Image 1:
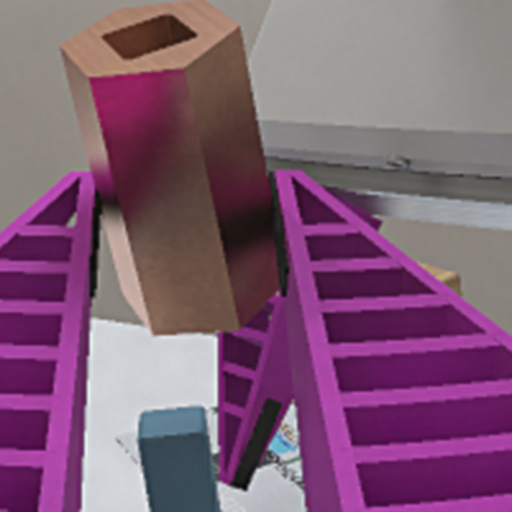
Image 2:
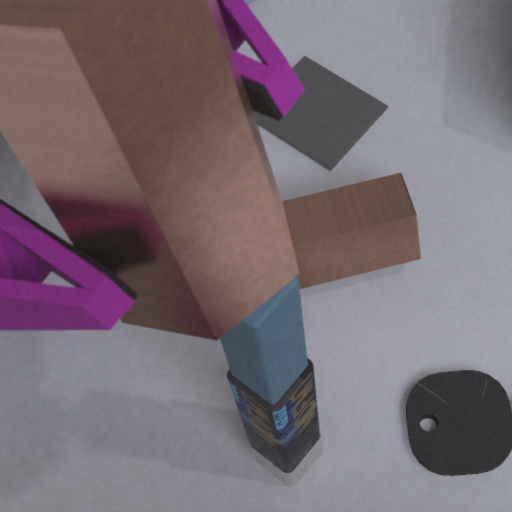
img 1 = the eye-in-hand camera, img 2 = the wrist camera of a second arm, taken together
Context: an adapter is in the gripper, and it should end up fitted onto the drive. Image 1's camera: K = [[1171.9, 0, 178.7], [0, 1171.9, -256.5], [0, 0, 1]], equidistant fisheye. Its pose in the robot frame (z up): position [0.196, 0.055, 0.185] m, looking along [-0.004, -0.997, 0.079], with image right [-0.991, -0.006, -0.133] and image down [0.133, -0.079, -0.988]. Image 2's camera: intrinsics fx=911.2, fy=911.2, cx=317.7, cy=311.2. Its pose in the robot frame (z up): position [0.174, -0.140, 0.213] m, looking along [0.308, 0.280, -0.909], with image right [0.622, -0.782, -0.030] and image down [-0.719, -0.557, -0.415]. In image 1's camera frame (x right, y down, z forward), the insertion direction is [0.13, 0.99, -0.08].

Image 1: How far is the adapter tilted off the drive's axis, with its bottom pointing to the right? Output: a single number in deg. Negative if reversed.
4
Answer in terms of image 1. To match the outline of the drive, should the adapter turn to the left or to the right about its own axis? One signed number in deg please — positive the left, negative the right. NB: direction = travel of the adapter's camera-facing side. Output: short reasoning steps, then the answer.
Across its bottom, its midline runs from (137, 316) to (269, 263)
Matched to the drive, that would run from (132, 301) to (276, 277)
So it's rolled about 21° to the right
So: 21
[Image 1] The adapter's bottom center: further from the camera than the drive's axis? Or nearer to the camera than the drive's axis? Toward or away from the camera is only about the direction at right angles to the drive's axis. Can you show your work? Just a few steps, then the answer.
Image 1: bottom at (204, 289), drive at (171, 421)
Image 2: bottom at (205, 260), drive at (251, 283)
Let g be the gap along the axis, d the offset away from image 1's camera, and s the offset to the right in image 1
s ≈ 7.3 mm
In image 1 it looks 17.7 mm out along the axis: 0.88 g + 0.47 d - 0.01 s = 17.7
In image 2 it looks 3.5 mm out along the axis: 0.45 g - 0.66 d - 0.6 s = 3.5
Solving: g = 19.5 mm, d = 1.3 mm
So: further
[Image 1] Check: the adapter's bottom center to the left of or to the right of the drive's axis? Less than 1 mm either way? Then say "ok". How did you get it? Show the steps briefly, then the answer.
Bottom at (204, 289), drive at (171, 421)
Gap along the axis ≈ 19.4 mm
Pushed straight on, it lands at (222, 409)
Its miss has a component of 52.0 px to the right
Scale that way ≈ 7.13 px/mm
Offset = 52.0 / 7.13 = 7.3 mm
So: right
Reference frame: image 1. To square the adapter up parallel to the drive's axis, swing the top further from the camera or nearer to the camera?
further
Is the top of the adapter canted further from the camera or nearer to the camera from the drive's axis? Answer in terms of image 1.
nearer
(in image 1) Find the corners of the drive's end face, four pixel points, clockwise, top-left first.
(142, 411), (200, 404), (201, 431), (140, 438)
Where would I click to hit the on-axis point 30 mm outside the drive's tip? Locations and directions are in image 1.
(140, 230)
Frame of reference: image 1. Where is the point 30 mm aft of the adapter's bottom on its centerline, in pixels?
(163, 104)
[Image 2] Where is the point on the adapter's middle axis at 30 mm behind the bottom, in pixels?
(104, 44)
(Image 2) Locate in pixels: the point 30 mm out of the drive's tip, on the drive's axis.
(223, 155)
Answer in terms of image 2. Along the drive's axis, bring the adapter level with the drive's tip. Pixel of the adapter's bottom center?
(226, 329)
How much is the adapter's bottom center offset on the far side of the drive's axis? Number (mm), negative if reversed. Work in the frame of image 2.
-5.8
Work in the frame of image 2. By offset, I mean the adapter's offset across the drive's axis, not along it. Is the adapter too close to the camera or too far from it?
Too close
